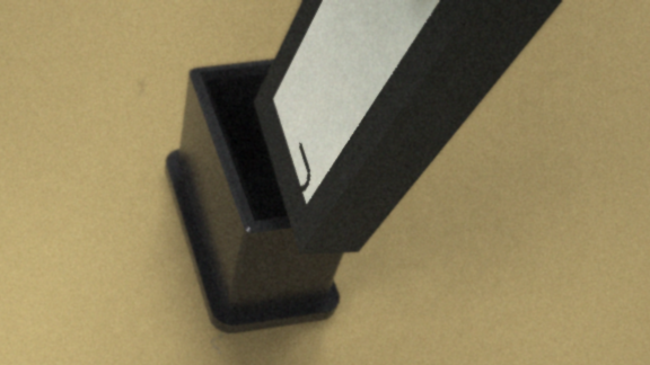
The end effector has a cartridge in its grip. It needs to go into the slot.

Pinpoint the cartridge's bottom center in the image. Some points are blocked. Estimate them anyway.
(303, 174)

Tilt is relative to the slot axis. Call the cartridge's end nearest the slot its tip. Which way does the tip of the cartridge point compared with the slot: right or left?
Left

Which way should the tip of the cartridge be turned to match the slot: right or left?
Right

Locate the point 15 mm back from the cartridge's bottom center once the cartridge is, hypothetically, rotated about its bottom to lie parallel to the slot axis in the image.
(331, 82)

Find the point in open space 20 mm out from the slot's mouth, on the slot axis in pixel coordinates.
(299, 10)

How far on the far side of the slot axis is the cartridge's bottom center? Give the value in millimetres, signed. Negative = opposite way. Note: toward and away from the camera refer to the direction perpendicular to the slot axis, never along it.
-7.6

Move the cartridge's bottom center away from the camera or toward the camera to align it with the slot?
away

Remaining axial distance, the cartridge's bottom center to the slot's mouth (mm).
2.0 mm

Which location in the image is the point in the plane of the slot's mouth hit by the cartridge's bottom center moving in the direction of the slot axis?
(300, 185)

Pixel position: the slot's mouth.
(269, 136)

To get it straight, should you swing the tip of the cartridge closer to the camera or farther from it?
closer

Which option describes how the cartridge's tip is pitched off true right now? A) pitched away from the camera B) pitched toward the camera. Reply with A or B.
A

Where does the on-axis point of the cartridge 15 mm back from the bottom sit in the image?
(354, 92)
